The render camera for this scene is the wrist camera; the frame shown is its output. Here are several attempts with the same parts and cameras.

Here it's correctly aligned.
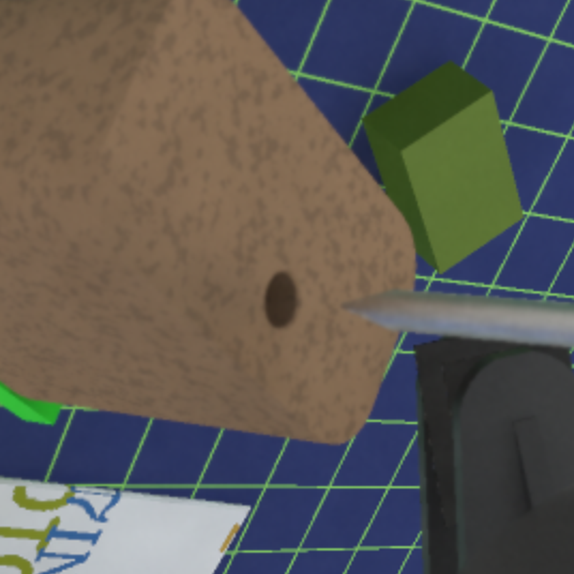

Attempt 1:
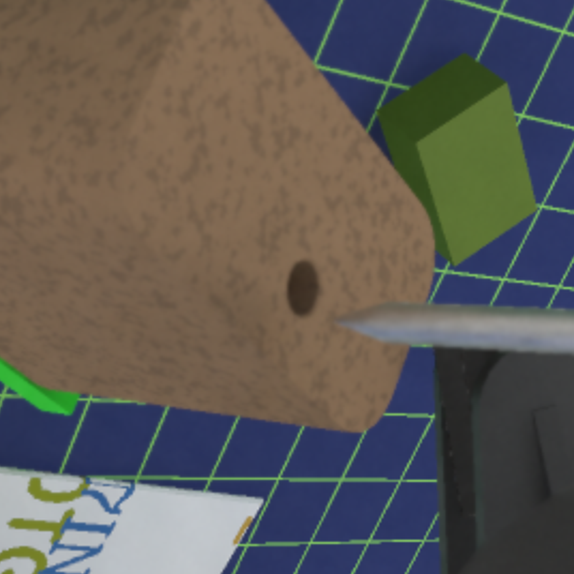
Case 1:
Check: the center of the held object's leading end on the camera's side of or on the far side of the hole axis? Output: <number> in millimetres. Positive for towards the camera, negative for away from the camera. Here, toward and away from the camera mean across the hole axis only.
3.1
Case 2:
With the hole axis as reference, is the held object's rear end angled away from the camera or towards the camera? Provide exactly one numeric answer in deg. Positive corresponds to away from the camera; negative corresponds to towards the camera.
1.8
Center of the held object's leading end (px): x=335, y=319

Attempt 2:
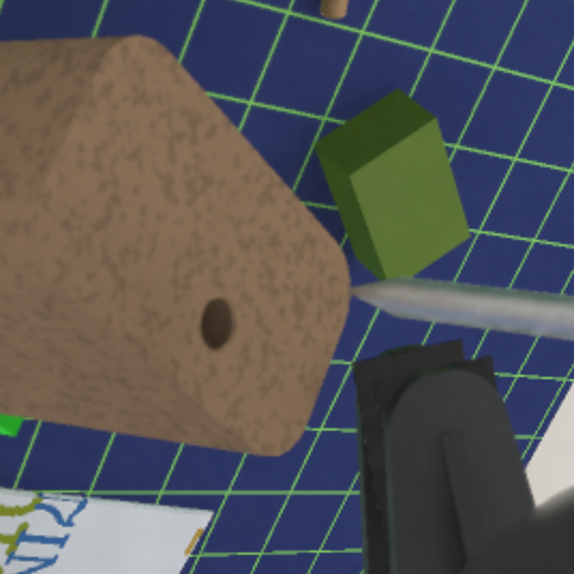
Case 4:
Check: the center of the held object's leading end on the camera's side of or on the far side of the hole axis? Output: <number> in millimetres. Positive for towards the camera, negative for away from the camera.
4.6
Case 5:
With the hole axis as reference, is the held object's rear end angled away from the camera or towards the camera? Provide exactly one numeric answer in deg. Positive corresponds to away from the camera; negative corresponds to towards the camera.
-1.8
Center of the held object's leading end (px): x=350, y=290

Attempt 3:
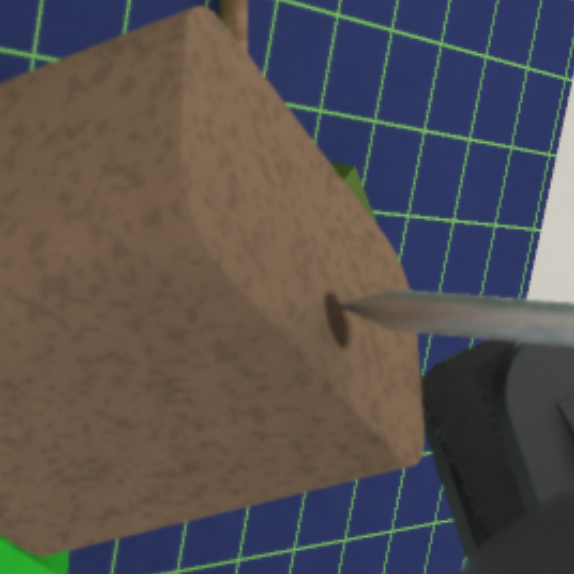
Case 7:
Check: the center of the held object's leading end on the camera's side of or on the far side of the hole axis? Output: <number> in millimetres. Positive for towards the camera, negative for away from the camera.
-1.6
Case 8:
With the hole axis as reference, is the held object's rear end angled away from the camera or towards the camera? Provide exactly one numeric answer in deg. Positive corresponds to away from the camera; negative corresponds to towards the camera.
-16.2
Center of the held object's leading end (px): x=342, y=305

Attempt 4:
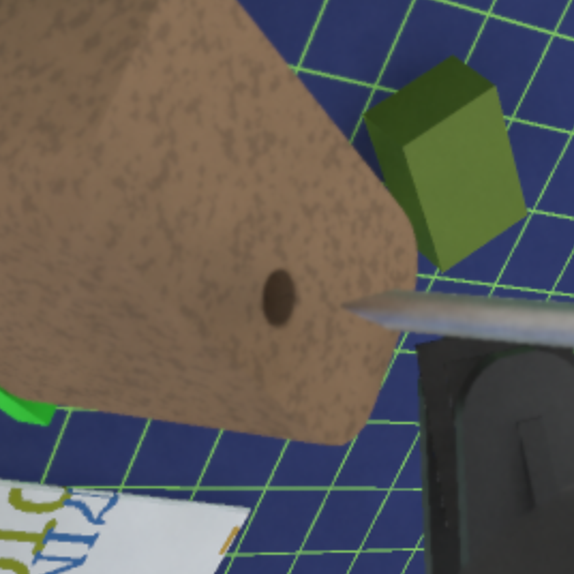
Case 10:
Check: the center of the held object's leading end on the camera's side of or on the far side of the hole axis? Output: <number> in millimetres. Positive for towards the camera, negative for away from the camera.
-3.4
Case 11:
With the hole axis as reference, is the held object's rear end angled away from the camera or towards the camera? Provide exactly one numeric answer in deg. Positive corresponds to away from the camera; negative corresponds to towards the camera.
0.1
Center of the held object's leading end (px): x=342, y=305

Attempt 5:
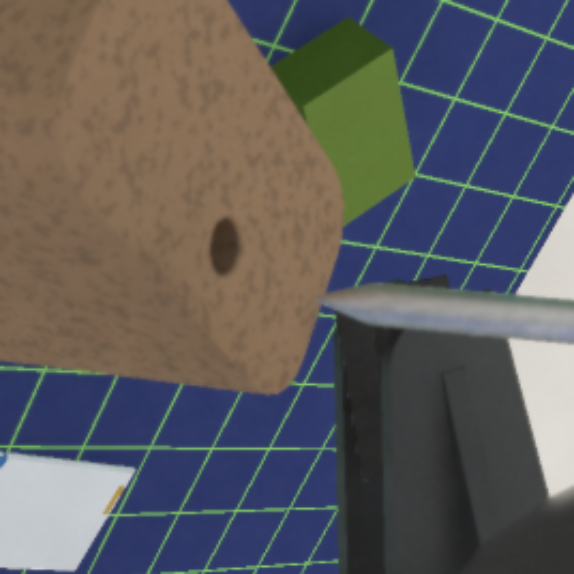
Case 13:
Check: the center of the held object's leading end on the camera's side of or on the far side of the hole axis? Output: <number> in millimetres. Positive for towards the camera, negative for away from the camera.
1.9
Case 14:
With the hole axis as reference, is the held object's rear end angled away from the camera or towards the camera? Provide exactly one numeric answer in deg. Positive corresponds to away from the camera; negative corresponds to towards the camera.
0.0
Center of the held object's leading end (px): x=316, y=298

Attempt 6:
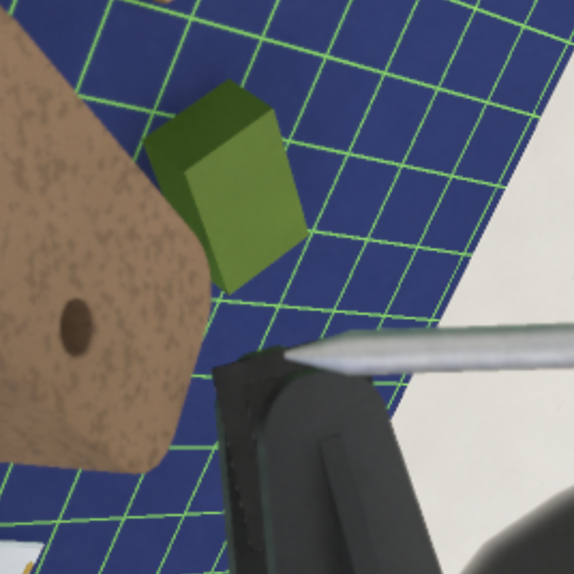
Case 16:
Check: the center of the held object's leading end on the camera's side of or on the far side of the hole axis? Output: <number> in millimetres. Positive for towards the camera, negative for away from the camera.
2.5
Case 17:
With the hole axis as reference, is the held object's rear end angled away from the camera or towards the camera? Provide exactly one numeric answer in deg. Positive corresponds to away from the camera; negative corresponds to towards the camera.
12.3
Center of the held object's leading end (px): x=285, y=354

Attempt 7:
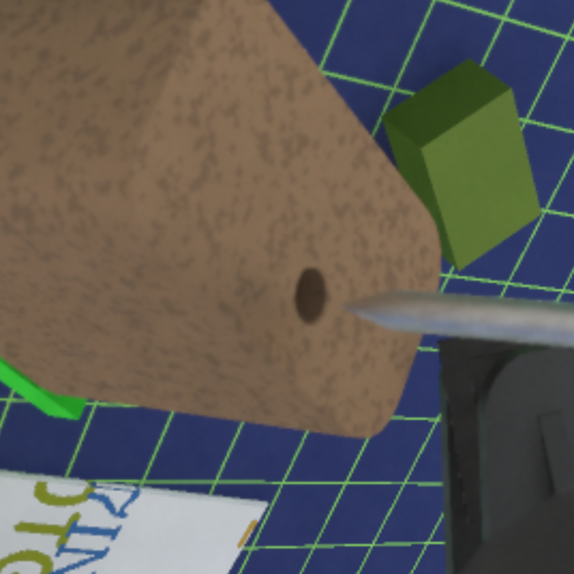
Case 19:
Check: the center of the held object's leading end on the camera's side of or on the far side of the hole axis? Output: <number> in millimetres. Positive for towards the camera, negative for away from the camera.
3.0
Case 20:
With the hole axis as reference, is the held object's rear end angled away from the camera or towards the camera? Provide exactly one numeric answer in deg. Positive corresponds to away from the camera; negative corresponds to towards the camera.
0.0
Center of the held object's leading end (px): x=342, y=305
